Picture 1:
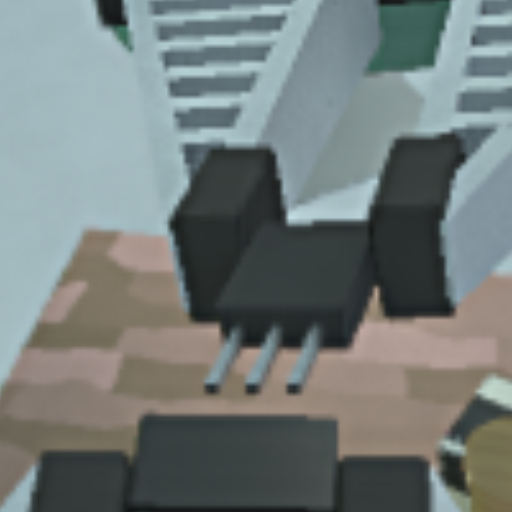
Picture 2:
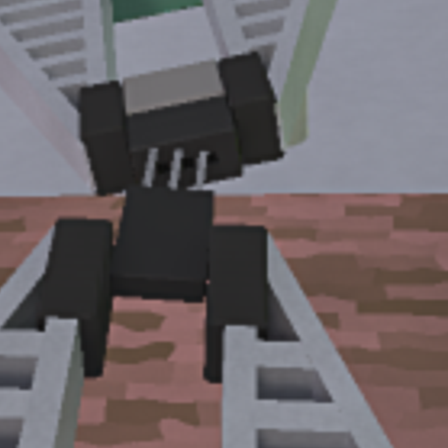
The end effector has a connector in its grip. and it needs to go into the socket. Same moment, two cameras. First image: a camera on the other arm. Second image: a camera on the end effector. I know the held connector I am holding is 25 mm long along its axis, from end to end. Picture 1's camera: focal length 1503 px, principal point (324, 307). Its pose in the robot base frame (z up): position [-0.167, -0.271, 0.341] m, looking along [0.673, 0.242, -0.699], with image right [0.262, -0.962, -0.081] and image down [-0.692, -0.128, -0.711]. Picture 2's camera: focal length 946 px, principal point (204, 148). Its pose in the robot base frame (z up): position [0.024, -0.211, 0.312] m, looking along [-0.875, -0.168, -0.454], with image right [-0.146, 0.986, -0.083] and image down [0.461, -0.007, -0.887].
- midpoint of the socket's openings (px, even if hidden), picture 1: (240, 450)
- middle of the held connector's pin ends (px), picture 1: (252, 389)
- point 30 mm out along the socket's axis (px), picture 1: (257, 229)
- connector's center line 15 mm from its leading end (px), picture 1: (298, 294)
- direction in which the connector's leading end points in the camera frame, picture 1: [-0.23, 0.51, -0.82]
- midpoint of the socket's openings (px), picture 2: (187, 164)
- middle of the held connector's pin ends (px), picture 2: (178, 153)
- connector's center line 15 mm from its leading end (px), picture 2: (166, 229)
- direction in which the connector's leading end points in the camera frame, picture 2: [0.08, -0.65, 0.75]
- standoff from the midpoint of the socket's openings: 3 mm
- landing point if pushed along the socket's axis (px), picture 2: (176, 142)
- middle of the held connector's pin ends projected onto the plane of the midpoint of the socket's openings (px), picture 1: (250, 414)
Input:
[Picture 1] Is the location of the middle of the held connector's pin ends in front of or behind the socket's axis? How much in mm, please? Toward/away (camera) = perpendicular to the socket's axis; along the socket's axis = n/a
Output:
4 mm in front
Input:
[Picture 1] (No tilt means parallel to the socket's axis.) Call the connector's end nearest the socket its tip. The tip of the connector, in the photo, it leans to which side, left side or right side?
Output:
left
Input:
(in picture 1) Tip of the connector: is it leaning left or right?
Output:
Left.
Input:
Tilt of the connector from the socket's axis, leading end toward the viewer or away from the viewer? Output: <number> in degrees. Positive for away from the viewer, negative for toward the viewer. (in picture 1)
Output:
-6.5
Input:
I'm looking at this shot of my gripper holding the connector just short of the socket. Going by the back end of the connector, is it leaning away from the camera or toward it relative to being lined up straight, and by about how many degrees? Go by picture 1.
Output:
Away from the camera, 6.5°
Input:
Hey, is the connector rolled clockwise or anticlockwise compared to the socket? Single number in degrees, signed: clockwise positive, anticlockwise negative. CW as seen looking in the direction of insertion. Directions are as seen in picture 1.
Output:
10.4
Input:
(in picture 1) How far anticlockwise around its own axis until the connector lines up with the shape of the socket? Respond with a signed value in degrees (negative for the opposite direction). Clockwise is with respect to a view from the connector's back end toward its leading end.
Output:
10.4
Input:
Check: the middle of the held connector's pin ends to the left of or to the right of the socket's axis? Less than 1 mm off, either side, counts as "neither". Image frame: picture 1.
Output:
neither
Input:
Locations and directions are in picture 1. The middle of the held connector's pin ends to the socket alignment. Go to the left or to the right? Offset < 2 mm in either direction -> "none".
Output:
none
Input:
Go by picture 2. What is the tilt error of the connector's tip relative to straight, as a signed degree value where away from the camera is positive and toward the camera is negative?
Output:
-7.7°
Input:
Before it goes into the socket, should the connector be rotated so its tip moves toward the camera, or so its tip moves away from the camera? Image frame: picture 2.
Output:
It should be rotated so its tip moves away from the camera.
